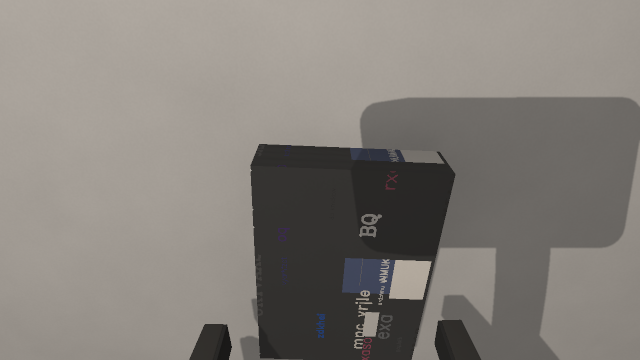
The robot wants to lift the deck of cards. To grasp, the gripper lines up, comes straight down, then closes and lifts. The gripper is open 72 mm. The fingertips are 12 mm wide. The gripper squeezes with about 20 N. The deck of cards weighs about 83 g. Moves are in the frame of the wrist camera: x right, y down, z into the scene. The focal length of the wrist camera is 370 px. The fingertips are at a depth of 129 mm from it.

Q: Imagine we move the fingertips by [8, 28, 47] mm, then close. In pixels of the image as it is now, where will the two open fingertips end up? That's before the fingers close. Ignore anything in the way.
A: [271, 352] and [422, 350]

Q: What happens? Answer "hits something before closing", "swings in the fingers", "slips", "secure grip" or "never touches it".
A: never touches it

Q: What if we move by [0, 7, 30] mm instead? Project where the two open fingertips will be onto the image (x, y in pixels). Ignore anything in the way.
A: [246, 323] and [414, 320]

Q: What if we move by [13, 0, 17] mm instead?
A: [273, 317] and [456, 314]

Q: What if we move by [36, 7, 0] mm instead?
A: [331, 354] and [538, 351]

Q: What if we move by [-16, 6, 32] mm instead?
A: [211, 319] and [376, 316]

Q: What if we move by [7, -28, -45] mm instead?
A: [212, 294] and [529, 288]
